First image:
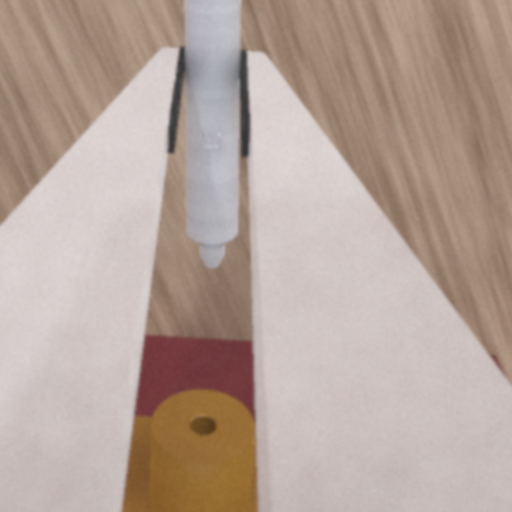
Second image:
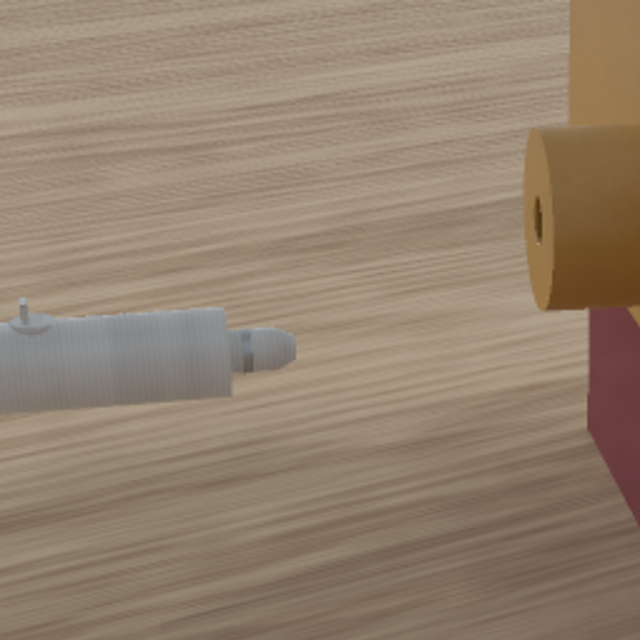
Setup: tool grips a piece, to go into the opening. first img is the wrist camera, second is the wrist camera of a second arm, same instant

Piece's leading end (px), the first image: [212, 264]
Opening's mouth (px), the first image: [203, 424]
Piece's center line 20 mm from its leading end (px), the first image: [212, 161]
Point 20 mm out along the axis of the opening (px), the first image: [208, 327]
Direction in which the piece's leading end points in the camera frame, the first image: [0.01, 0.95, 0.33]
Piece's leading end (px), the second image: [294, 347]
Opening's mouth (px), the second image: [537, 220]
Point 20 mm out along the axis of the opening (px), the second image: [336, 229]
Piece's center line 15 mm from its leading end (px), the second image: [143, 358]
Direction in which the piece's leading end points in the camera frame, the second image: [0.98, -0.11, 0.18]
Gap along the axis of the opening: 24.6 mm
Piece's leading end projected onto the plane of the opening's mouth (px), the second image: [537, 334]
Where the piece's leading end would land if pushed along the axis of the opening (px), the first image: [205, 379]

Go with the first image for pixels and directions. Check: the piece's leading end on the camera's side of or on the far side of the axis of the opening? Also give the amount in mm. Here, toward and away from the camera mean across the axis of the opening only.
11.8 mm to the far side

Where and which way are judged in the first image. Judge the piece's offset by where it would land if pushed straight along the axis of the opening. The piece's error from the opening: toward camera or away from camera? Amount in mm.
Away from camera, 11.8 mm.

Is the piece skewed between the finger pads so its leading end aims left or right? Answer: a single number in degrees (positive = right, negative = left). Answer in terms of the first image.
+3

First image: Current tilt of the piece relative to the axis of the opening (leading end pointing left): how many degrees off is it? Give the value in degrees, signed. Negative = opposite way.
-3

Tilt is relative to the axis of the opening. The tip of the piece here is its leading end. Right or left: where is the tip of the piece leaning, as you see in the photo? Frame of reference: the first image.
right

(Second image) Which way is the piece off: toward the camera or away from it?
Away from the camera, 3.6 mm.
